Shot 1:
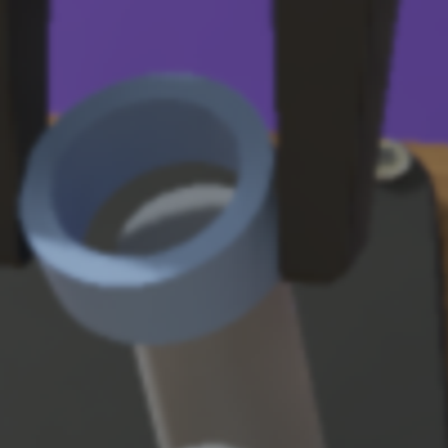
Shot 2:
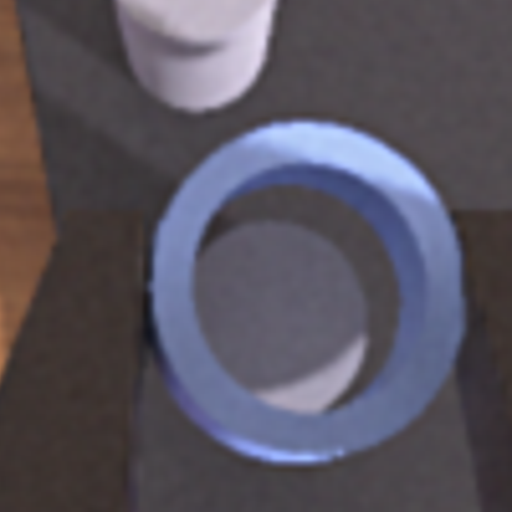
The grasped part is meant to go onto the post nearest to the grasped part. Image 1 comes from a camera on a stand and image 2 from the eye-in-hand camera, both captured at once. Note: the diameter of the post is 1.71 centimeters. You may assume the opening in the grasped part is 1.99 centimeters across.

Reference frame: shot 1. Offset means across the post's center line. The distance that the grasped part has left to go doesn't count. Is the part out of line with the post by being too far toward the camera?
Yes
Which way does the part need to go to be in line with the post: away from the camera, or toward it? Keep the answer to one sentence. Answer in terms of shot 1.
It needs to go away from the camera.
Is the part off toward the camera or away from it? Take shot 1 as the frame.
toward
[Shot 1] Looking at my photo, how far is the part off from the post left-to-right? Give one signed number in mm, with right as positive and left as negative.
-2.0 mm
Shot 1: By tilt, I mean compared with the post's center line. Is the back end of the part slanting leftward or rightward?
It slants leftward.
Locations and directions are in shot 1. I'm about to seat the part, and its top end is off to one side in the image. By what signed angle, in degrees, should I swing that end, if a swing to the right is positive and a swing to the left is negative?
7°
